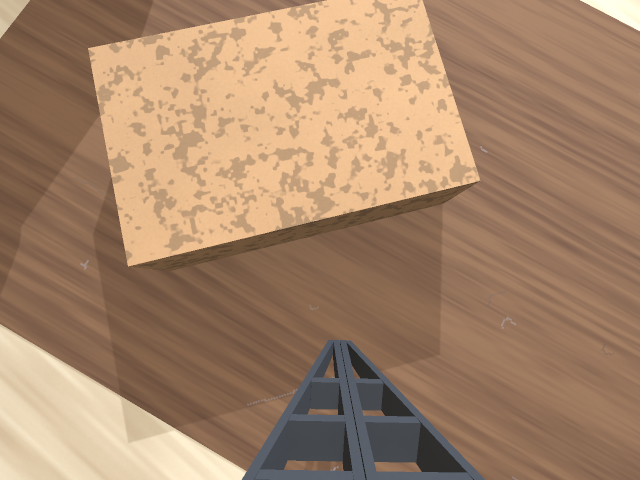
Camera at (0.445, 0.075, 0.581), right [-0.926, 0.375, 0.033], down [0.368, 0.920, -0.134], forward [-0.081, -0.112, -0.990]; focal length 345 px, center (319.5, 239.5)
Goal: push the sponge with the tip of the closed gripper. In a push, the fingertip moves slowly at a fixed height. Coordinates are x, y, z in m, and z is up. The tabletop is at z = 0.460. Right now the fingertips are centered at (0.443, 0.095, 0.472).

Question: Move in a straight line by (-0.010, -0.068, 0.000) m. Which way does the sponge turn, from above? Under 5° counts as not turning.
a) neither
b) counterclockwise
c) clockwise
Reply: a
